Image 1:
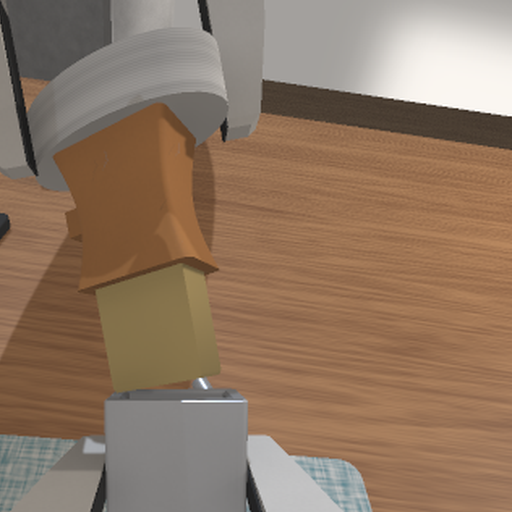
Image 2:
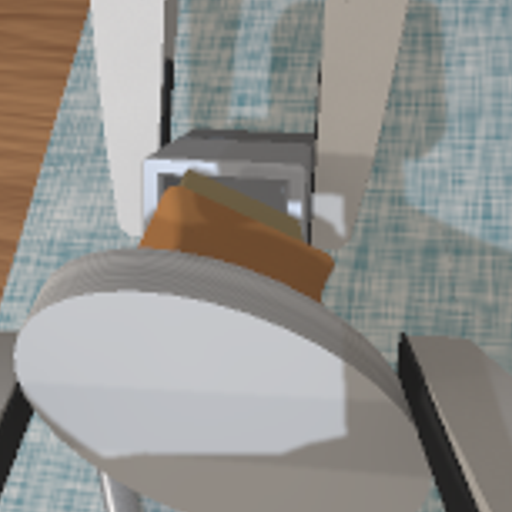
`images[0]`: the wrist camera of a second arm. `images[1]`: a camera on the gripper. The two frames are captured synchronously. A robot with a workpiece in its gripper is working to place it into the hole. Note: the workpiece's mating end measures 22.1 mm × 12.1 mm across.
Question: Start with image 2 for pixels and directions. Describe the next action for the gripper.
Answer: Swing the workpiece's rear end 10° left and 6° up in the image, pivoting on its tip. Roll it 25° counterclockwise, as seen from its rear end. Move the workpiece 1.8 mm left. Then guide it straight in.
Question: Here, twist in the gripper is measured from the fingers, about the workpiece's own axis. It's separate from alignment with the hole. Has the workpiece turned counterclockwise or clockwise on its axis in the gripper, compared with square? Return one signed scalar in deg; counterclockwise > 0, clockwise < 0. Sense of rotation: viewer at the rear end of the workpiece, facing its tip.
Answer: -25
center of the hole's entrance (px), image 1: (176, 393)
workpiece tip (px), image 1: (168, 383)
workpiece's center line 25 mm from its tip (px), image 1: (148, 276)
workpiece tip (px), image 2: (228, 220)
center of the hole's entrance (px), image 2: (221, 214)
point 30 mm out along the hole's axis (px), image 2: (184, 259)
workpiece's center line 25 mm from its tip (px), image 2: (228, 274)
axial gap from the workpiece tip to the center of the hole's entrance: 2.3 mm
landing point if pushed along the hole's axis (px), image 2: (230, 217)
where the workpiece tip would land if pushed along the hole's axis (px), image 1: (168, 393)
